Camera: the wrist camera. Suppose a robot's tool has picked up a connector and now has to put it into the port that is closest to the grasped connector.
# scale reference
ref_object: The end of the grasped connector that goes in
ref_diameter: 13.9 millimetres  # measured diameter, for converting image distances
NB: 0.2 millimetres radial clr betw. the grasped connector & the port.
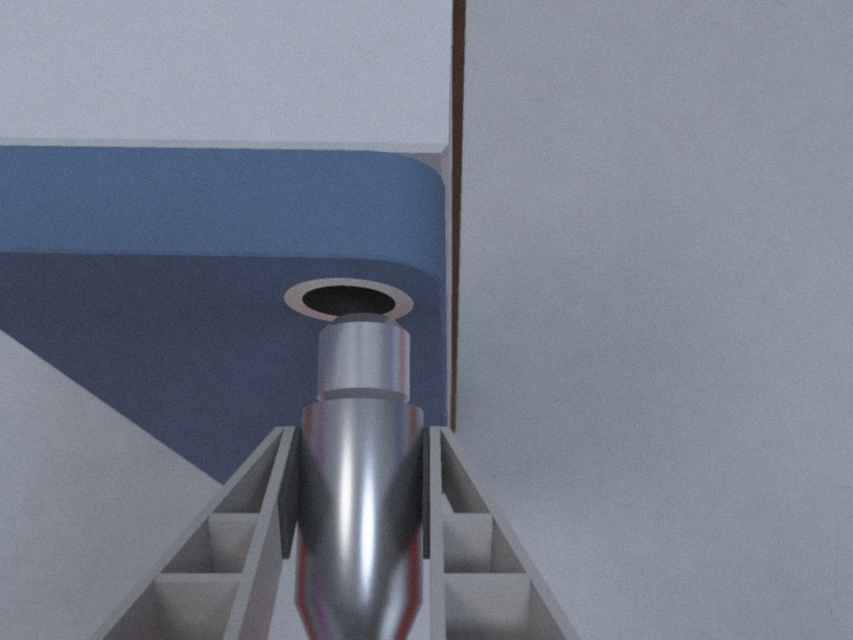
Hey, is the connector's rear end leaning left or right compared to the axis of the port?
Right
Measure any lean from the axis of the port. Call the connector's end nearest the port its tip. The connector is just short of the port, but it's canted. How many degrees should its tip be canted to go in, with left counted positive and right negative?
-2°
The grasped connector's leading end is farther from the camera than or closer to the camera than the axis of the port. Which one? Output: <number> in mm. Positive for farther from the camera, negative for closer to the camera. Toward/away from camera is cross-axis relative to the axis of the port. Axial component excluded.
1.4
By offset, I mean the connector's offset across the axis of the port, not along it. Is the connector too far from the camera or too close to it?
Too far from the camera, by 1.4 mm.
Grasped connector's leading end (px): (364, 323)
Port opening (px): (349, 302)
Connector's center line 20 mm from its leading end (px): (362, 452)
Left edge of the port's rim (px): (302, 299)
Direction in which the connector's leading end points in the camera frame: [0.00, -0.95, 0.31]
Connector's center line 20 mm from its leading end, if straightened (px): (357, 452)
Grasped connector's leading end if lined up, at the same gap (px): (348, 319)
